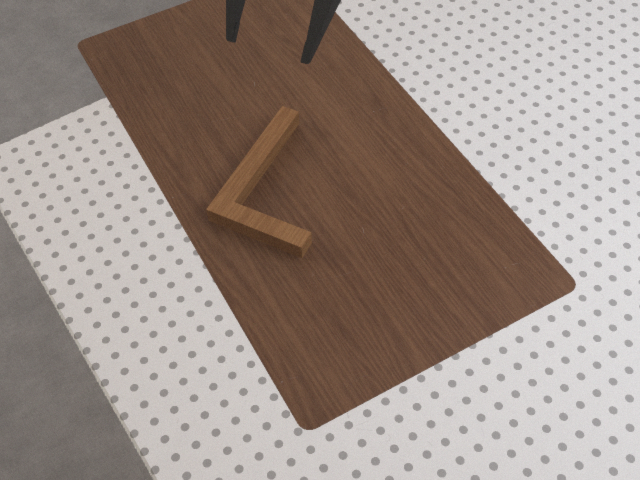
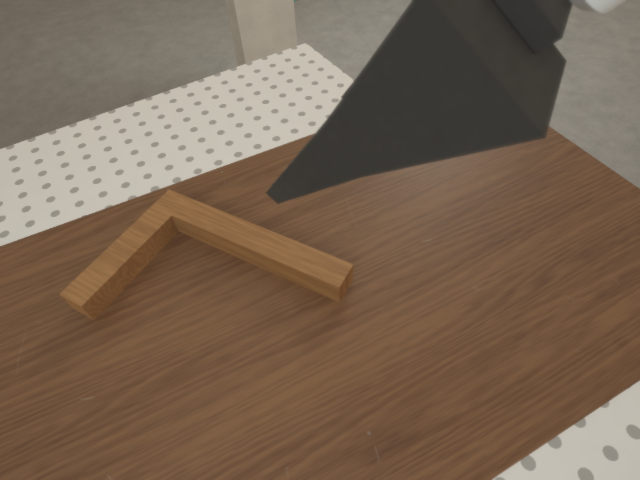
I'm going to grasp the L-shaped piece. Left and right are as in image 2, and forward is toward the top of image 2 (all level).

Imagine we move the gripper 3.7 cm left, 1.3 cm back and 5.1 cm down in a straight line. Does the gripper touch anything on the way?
No.
